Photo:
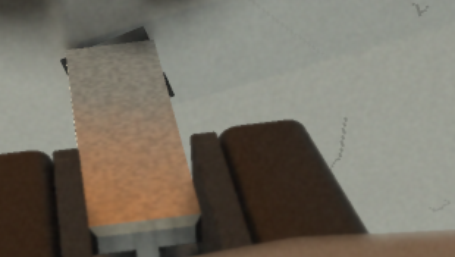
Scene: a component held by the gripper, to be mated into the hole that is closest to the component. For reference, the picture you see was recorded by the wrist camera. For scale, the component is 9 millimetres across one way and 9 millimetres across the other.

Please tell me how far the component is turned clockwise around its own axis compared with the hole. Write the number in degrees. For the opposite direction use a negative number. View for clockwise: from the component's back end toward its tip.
+18
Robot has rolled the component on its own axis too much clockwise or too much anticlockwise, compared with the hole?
clockwise
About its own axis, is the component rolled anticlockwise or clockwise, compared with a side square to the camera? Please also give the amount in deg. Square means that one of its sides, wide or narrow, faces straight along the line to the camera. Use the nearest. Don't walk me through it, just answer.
5 degrees clockwise
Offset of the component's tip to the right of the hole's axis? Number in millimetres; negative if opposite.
-0.6
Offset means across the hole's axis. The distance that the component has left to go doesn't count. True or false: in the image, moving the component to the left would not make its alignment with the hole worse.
False
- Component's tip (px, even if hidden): [112, 79]
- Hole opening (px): [118, 78]
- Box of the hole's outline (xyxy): [60, 29, 174, 124]
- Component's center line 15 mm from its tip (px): [128, 164]
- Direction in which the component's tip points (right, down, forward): [-0.06, -0.53, 0.85]
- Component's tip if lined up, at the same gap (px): [118, 78]
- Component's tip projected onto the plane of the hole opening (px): [112, 78]
